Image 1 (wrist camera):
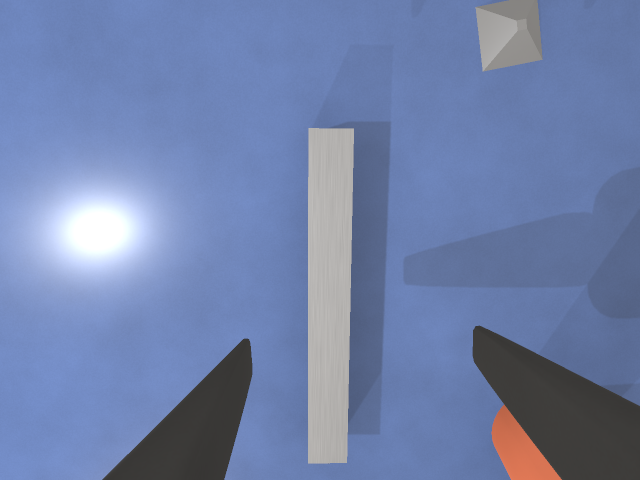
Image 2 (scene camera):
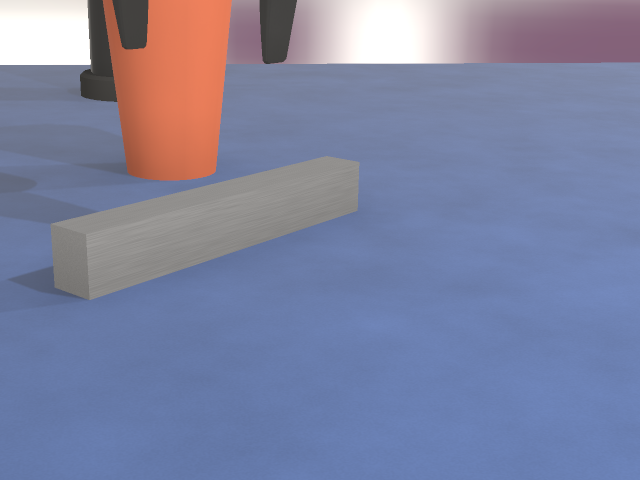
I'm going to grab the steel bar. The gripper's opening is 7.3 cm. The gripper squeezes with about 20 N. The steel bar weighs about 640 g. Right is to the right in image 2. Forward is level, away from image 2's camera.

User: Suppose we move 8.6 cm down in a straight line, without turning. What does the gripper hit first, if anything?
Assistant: The table
